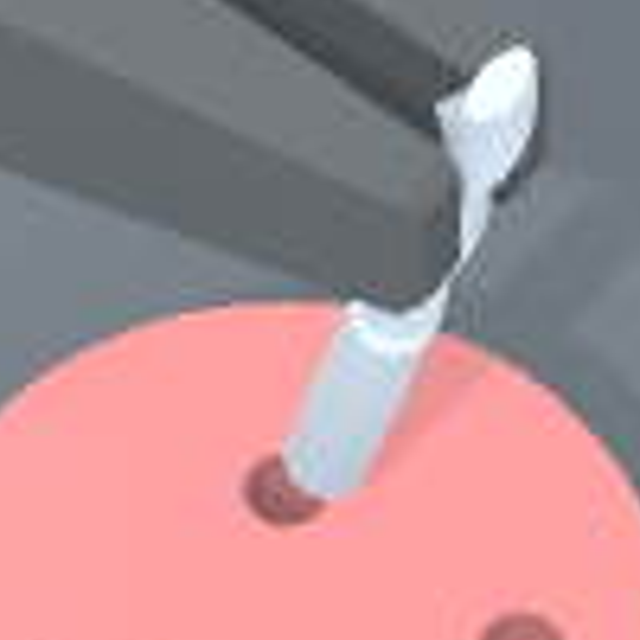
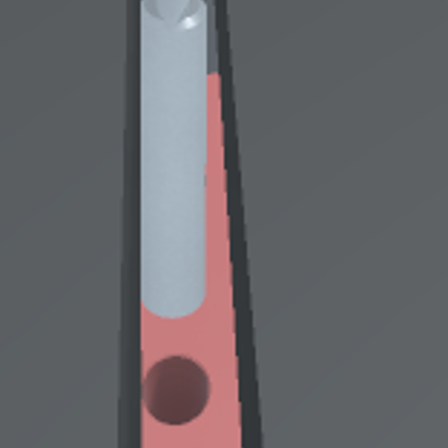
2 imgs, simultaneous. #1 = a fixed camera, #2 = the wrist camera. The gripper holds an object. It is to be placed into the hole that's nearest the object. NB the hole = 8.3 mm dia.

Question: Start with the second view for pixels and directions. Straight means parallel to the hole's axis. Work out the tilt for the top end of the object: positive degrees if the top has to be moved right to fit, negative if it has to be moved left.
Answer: -2.0°
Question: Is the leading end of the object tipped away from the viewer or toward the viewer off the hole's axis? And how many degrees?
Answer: 13.1° toward
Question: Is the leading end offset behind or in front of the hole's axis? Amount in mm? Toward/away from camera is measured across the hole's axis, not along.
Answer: 4.9 mm behind
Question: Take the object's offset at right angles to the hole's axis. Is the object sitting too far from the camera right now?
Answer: Yes
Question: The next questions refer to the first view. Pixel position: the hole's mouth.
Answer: [286, 487]
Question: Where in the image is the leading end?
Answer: [324, 461]
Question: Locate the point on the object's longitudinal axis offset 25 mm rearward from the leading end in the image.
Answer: [366, 371]
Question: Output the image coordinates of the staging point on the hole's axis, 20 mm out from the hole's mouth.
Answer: [282, 387]
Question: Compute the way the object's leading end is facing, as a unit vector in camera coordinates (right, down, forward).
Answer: [-0.17, 0.31, 0.93]
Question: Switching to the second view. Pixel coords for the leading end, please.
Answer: [172, 296]
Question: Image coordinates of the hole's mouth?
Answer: [175, 388]
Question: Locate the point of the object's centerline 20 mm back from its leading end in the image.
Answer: [172, 158]
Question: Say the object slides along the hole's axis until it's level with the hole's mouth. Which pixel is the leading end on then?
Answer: [174, 349]
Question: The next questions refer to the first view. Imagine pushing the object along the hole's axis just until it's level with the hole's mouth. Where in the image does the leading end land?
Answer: [325, 513]
